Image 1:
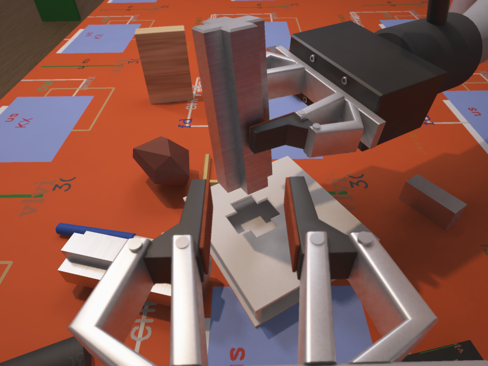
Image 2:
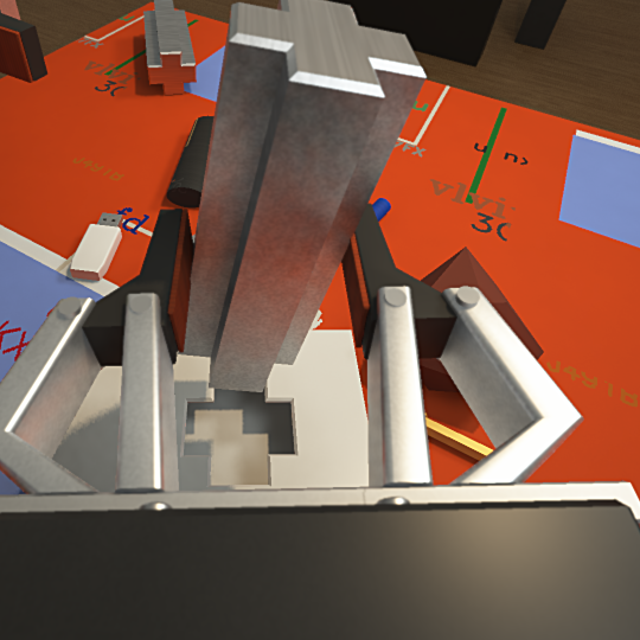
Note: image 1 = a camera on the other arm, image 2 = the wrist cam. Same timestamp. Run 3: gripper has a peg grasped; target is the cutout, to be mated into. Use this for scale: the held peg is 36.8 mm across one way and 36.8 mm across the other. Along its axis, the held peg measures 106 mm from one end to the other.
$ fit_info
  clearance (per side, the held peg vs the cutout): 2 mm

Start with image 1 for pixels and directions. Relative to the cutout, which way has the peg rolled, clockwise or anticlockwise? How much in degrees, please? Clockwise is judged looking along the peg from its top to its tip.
clockwise, 1°
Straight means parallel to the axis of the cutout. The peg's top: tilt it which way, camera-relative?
Toward the camera.
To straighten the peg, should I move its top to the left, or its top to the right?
Top to the right
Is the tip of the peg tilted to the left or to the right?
The tip is tilted to the right.
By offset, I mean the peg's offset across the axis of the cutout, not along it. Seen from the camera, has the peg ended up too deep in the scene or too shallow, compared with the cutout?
Too shallow
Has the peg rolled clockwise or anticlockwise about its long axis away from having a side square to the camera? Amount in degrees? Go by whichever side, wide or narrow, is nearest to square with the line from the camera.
anticlockwise, 26°
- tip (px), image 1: (245, 179)
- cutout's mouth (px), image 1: (253, 214)
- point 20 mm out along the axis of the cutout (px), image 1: (253, 198)
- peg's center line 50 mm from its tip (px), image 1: (238, 116)
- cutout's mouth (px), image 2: (239, 425)
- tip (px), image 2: (236, 339)
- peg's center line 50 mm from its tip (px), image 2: (267, 235)
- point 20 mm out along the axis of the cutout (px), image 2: (240, 401)
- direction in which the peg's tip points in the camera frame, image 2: [-0.20, 0.71, 0.67]
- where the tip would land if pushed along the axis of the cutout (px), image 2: (234, 404)
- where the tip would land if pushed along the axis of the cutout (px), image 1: (246, 220)
